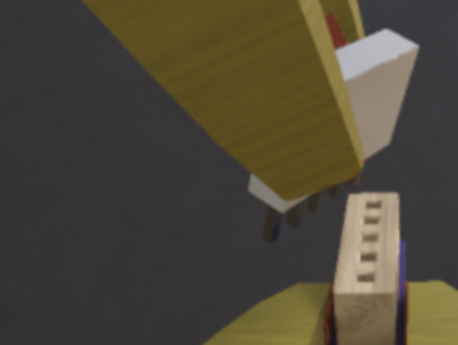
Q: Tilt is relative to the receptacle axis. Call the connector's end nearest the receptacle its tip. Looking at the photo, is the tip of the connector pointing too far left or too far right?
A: It's pointing too far left.
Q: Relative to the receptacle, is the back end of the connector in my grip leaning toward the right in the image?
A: Yes
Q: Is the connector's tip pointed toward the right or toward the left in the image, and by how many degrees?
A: Toward the left, 15°
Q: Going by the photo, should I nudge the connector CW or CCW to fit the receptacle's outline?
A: Nudge it 30° CCW.
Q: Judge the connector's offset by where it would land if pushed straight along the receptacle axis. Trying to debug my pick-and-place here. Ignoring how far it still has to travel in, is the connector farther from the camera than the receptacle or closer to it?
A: Farther
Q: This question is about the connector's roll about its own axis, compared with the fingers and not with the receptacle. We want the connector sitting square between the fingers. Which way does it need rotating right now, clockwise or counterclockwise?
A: It needs rotating counterclockwise, by 29°.
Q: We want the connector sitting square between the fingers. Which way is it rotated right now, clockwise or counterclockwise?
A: Right now it's rotated clockwise, by 29°.
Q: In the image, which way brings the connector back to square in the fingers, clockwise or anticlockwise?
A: anticlockwise
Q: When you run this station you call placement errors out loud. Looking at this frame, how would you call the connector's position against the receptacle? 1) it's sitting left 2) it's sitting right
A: 1
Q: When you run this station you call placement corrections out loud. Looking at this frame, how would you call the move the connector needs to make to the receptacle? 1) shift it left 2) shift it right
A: 2
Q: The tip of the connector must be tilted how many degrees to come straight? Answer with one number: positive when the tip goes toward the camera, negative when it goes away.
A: +12°
